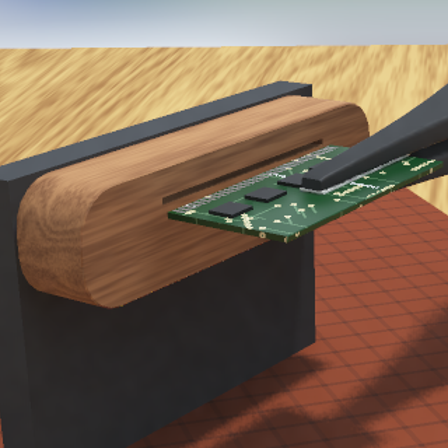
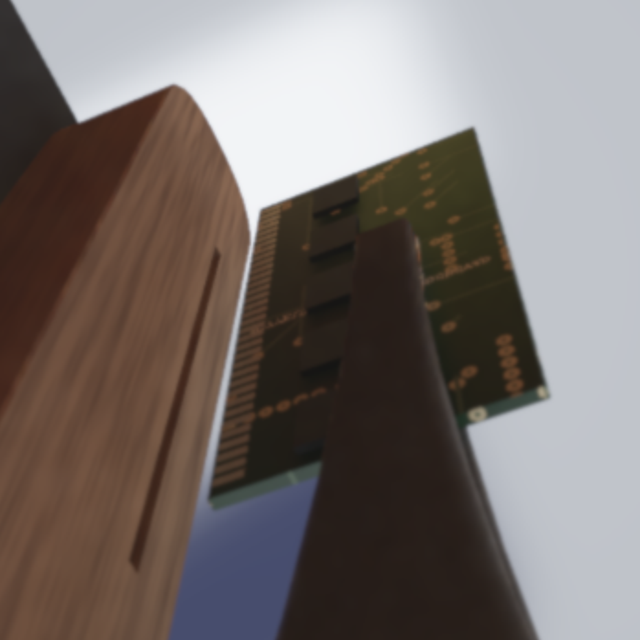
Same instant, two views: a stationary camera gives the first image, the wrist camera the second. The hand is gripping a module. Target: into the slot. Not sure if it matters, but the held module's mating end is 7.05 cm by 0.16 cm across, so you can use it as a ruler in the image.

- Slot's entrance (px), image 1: (248, 169)
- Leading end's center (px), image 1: (254, 179)
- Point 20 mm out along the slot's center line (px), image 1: (309, 179)
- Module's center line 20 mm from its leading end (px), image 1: (317, 190)
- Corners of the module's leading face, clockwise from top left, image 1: (170, 210), (327, 145), (327, 151), (170, 216)
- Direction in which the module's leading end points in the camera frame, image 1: [-0.79, -0.22, 0.58]
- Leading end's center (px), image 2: (240, 327)
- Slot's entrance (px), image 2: (185, 372)
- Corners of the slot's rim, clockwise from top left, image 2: (214, 248), (220, 258), (139, 566), (130, 552)
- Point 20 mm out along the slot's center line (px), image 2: (332, 319)
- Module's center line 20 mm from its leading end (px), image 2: (383, 275)
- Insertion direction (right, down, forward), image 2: [-0.92, 0.34, 0.18]
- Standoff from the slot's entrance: 7 mm
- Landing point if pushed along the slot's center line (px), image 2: (192, 345)
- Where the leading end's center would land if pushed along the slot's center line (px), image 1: (233, 175)
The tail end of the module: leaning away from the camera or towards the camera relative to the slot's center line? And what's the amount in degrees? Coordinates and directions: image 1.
0.1° away
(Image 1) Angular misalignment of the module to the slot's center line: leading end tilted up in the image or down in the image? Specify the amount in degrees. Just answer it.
0.1° up
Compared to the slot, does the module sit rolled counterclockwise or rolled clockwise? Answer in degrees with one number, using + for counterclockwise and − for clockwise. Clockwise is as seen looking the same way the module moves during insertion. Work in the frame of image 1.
1.1
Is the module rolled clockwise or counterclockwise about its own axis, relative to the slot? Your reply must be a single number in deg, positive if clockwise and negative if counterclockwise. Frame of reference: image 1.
-1.1
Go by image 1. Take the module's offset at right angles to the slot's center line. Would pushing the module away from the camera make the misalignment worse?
No
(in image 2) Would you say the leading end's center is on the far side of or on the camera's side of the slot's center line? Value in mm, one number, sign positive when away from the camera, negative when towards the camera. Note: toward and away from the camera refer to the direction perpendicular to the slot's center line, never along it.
6
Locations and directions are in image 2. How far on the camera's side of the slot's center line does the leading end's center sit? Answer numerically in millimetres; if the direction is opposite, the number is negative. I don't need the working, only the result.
-6
